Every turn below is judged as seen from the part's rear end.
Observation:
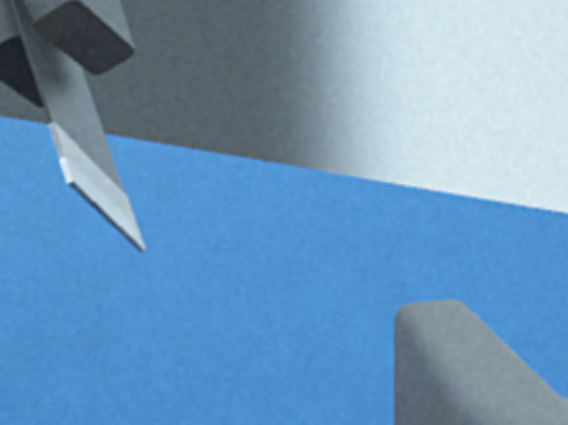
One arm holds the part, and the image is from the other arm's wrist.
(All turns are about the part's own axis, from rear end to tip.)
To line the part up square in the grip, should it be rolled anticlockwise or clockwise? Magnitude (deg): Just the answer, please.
clockwise, 5°

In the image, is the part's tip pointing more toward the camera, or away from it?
toward

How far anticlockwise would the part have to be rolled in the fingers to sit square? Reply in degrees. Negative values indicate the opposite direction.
-5
